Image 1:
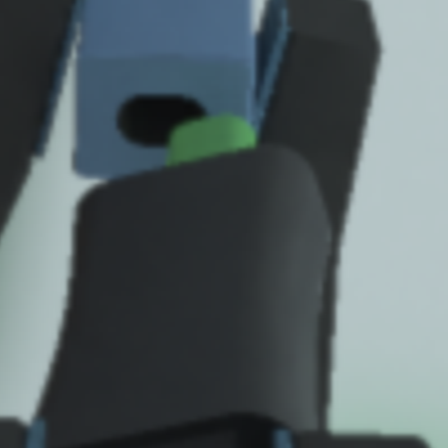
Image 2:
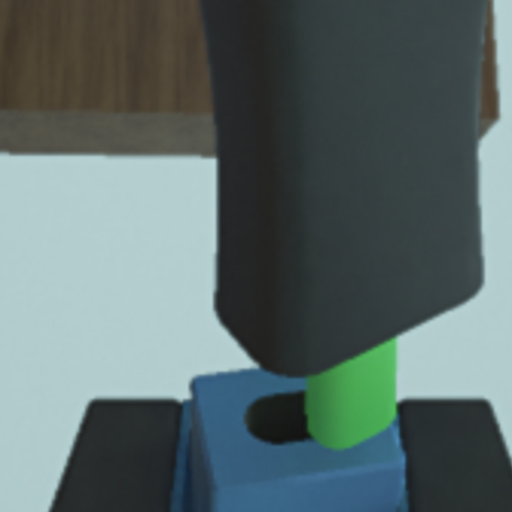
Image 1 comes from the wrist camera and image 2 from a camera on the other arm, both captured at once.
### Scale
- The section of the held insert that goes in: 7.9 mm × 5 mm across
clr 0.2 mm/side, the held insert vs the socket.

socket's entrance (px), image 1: (162, 121)
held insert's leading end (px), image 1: (212, 141)
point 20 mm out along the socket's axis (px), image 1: (155, 245)
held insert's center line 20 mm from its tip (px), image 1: (197, 265)
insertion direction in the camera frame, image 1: [0.02, -0.40, 0.92]
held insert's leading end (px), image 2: (352, 419)
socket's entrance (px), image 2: (294, 416)
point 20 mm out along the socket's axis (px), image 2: (301, 227)
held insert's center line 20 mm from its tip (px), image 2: (349, 231)
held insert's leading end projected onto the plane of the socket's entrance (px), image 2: (351, 423)
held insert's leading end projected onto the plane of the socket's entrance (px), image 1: (212, 139)
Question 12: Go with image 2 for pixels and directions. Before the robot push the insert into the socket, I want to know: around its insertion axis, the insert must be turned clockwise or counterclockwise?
Clockwise
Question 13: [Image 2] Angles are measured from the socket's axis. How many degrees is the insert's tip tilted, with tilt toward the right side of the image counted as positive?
3°
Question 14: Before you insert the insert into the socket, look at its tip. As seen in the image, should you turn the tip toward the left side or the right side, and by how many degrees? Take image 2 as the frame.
The left side, 3 degrees
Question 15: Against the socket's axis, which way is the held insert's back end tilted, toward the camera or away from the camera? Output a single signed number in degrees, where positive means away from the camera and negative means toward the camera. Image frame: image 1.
-1
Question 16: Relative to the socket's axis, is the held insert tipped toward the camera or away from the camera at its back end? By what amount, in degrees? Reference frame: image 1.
toward, 1°
